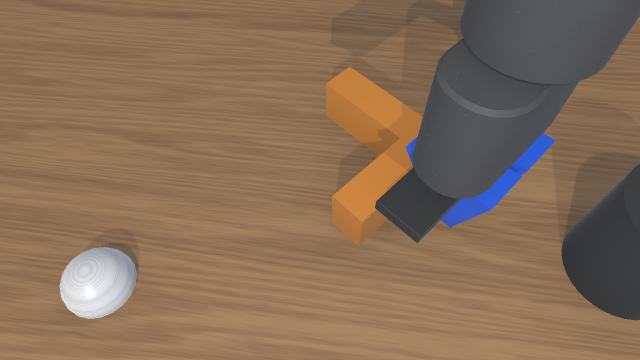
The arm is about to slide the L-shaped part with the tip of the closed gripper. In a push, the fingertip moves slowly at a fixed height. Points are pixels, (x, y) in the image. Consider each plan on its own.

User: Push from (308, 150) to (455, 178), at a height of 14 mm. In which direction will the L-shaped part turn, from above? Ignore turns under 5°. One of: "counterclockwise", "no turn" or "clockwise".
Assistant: counterclockwise

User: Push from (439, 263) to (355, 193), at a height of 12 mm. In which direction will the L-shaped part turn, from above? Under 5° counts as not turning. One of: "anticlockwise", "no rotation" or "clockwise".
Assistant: clockwise

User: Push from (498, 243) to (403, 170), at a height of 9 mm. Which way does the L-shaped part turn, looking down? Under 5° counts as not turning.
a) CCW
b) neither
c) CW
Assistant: b

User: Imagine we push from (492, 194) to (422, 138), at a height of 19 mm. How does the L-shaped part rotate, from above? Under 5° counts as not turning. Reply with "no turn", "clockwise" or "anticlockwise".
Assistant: anticlockwise

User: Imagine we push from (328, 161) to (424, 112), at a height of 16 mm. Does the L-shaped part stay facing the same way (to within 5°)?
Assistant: No.
